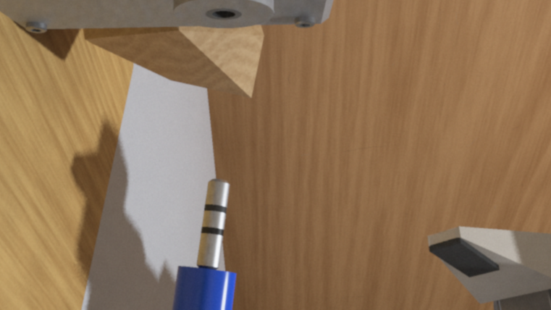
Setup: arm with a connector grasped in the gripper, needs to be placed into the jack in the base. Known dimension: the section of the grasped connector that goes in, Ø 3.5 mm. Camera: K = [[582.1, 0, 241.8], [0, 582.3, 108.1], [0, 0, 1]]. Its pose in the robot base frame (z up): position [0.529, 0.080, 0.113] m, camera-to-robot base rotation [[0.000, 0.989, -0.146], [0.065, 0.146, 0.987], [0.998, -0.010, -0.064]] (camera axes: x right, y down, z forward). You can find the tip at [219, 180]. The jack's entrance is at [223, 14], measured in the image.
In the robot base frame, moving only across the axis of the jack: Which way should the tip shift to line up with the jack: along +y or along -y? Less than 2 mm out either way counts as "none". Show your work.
Move right ≈ 0.6 mm, along [0.00, 0.10, 0.99]
Move farther from the camera ≈ -3.1 mm, along [0.00, 0.99, -0.10]
y: 0.6 × 0.1 + -3.1 × 0.99 = -3.0 mm
Answer: -y
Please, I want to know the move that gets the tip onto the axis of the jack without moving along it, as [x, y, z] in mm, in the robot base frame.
[0.0, -3.0, 0.9]
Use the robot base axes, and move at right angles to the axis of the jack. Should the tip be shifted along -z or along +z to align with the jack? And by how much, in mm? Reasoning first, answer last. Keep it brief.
Move right ≈ 0.6 mm, along [0.00, 0.10, 0.99]
Move farther from the camera ≈ -3.1 mm, along [0.00, 0.99, -0.10]
z: 0.6 × 0.99 + -3.1 × -0.1 = 0.9 mm
Answer: +z, 0.9 mm
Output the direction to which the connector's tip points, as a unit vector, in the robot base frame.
[-0.98, 0.17, 0.11]
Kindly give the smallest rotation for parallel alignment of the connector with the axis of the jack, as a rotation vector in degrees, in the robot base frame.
[0, -6, 10]
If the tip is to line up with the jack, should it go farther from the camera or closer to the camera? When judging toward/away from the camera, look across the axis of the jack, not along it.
Closer
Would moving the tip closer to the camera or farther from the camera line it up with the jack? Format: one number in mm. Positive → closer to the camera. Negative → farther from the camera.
3.1
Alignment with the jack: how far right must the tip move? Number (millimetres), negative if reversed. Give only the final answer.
0.6
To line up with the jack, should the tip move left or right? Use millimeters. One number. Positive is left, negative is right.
-0.6
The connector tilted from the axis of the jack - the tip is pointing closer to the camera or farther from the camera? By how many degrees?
Farther, 9°
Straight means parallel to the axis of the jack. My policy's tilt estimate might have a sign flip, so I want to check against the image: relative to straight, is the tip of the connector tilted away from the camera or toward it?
The tip is tilted away from the camera.
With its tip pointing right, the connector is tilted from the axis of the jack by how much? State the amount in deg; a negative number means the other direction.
7
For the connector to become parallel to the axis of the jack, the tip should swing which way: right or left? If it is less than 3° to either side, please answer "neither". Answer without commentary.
Left
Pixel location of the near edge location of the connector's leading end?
[219, 178]
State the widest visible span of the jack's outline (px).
23 px
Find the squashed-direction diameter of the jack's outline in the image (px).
7 px
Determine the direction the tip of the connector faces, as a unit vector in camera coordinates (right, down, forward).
[0.12, -0.94, 0.31]
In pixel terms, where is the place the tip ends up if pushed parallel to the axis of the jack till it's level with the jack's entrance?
[220, 19]
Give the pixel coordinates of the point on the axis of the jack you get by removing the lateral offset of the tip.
[222, 179]
